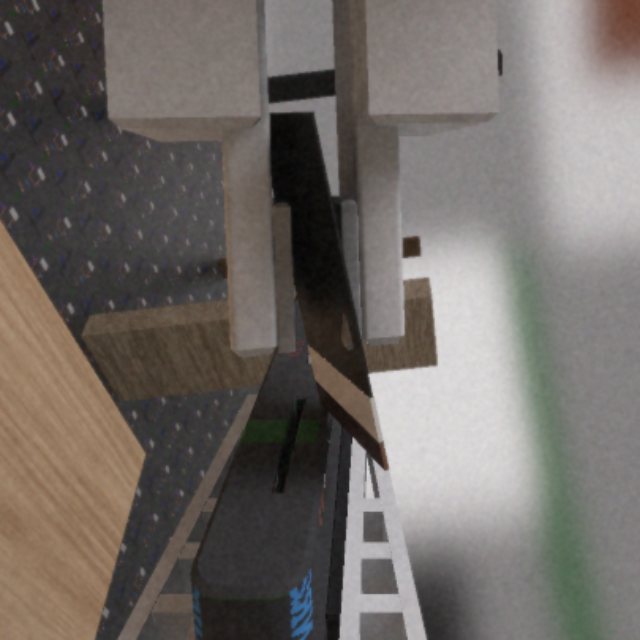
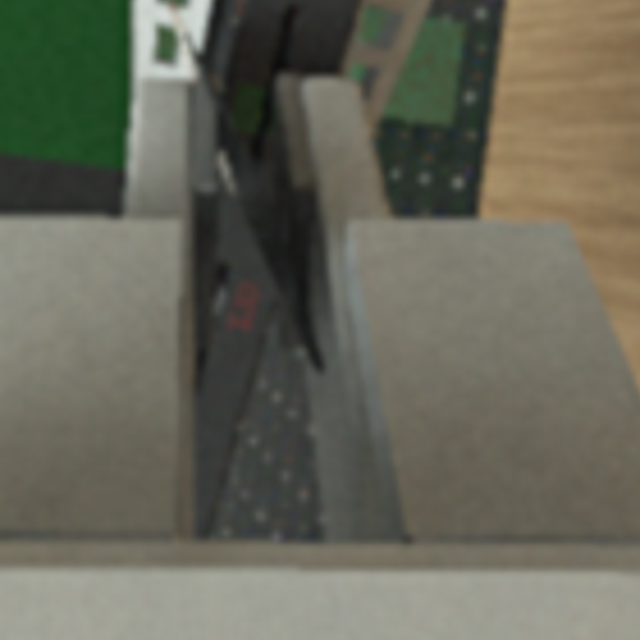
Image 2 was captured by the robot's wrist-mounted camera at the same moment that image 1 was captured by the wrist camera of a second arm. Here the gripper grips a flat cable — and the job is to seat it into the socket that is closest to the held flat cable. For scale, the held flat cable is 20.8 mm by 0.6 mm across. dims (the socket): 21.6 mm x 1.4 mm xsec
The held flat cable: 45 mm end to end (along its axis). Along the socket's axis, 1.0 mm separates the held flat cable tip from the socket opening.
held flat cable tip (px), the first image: [351, 433]
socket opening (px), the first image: [290, 438]
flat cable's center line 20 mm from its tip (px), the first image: [321, 298]
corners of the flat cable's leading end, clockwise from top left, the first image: [321, 404], [325, 402], [388, 468], [384, 470]
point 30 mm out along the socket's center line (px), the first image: [282, 229]
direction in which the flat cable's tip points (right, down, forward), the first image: [0.18, 0.96, 0.21]
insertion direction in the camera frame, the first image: [0.00, 0.98, 0.21]
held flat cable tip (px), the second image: [196, 83]
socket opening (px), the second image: [270, 97]
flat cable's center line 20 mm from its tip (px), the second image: [235, 167]
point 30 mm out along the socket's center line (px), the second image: [294, 227]
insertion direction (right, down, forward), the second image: [0.00, -0.41, 0.91]
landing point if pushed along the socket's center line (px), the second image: [196, 80]
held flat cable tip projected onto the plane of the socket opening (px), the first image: [351, 439]

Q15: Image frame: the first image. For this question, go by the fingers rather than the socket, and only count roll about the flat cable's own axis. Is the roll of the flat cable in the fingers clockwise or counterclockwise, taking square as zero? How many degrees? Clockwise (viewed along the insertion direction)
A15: 17° counterclockwise

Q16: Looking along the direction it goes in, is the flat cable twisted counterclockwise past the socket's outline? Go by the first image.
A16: Yes.

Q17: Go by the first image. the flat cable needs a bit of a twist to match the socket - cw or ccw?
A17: cw

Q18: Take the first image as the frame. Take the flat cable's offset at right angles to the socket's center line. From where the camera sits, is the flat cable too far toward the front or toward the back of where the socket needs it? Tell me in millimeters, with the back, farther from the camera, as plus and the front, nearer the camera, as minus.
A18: -1.3 mm

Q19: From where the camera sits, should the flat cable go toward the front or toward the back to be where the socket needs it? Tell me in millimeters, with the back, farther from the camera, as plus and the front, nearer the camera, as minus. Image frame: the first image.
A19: +1.3 mm

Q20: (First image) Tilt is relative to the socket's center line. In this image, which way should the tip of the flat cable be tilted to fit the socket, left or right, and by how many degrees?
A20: Left, 10 degrees

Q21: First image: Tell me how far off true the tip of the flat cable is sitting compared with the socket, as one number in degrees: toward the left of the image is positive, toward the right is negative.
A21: -10°

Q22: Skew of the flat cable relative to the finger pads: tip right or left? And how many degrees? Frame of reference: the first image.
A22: 11° right

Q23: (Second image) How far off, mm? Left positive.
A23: 8.0 mm

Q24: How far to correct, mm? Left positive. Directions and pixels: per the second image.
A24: -8.0 mm

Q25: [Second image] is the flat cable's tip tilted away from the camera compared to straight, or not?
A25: no

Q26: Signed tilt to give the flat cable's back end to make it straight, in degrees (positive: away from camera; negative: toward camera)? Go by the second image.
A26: -3°
